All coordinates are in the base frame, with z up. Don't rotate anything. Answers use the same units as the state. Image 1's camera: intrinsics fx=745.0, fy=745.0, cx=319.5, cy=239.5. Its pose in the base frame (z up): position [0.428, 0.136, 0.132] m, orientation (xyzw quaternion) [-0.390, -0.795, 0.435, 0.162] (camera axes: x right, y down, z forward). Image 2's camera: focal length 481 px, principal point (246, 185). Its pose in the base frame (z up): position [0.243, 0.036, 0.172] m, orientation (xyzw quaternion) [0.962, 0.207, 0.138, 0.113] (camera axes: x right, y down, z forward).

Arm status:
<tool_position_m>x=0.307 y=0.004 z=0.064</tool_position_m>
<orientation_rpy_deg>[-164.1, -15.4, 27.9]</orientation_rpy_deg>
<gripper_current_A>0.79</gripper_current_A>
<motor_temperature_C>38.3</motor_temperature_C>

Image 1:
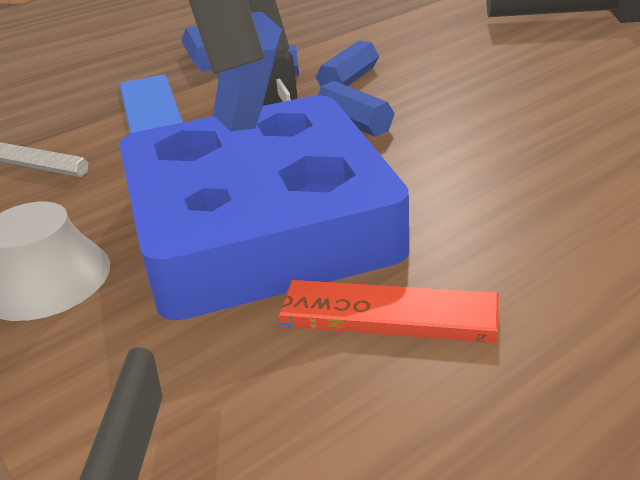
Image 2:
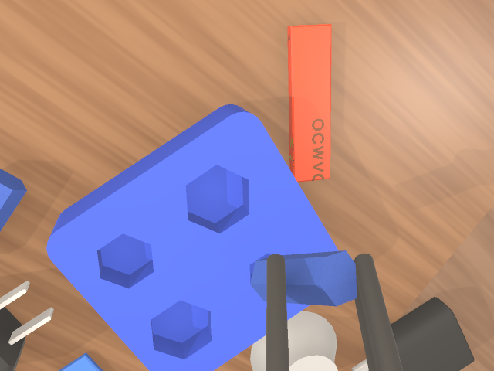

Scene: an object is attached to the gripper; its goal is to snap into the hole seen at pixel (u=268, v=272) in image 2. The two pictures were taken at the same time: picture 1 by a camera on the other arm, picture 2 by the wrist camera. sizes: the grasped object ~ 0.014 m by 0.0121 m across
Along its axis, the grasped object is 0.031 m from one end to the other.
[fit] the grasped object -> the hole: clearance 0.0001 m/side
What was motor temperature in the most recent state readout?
38.3 C

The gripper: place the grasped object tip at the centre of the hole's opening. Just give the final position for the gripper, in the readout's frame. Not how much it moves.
x=0.318 y=-0.003 z=0.039
